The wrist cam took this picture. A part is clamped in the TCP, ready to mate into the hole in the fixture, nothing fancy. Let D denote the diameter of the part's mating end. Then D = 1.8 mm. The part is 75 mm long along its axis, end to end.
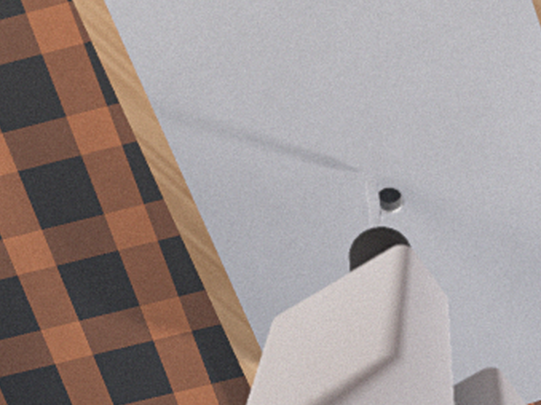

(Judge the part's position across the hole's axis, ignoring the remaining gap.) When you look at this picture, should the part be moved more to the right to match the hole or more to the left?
right

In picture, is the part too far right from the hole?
No

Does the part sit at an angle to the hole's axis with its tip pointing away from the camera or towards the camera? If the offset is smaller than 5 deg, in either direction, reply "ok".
ok

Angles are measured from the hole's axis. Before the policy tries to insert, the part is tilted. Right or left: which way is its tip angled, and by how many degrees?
Left, 4 degrees

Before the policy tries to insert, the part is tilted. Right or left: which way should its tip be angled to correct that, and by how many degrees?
Right, 4 degrees

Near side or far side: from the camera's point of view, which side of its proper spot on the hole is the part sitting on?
Near side

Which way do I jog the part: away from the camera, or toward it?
away

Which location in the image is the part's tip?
(370, 177)

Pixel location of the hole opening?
(389, 200)

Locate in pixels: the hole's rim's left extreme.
(376, 199)

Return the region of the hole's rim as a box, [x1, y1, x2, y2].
[376, 188, 402, 212]

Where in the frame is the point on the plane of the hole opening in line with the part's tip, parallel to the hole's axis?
(370, 174)

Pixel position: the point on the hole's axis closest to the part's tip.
(389, 203)

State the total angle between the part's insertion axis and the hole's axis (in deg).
4 deg
